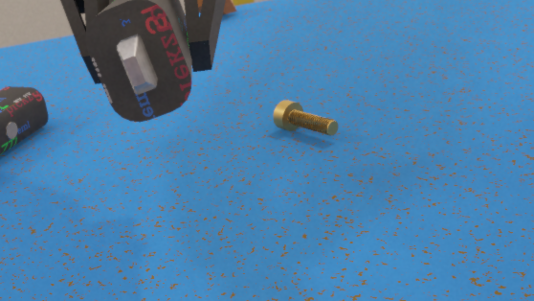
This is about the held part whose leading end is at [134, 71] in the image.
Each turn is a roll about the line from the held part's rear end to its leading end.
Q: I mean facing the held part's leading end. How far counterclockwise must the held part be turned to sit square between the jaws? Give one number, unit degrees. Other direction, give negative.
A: -14.3

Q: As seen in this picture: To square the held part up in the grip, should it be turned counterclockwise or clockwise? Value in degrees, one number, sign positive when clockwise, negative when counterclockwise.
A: 14.3
